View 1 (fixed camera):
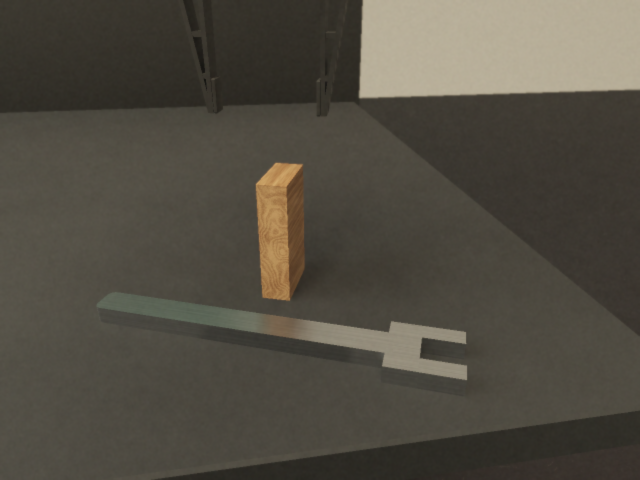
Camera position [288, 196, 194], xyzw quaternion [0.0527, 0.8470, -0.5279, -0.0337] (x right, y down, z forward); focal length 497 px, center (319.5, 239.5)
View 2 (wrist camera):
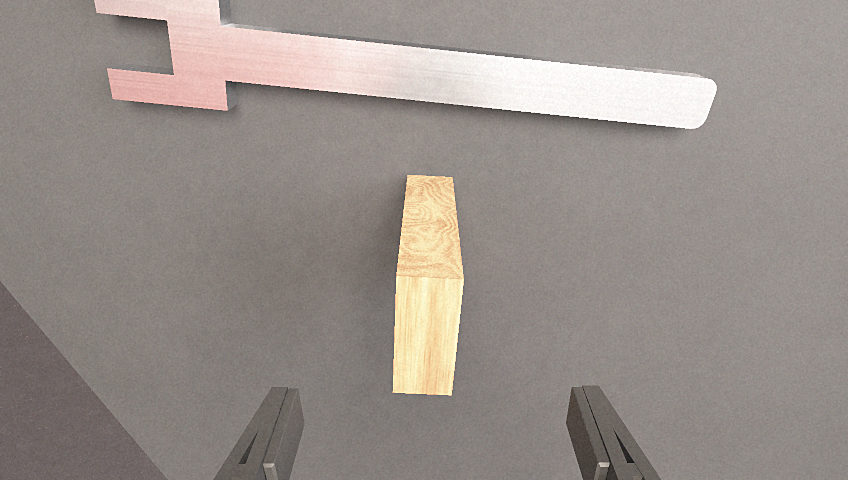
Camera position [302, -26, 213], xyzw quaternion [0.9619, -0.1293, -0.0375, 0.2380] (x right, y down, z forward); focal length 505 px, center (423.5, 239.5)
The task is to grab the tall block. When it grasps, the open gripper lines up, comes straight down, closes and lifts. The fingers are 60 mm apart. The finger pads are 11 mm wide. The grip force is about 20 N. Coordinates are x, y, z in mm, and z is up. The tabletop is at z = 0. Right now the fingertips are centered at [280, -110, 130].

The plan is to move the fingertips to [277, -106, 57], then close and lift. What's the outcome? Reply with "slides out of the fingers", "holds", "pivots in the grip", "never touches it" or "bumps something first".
holds
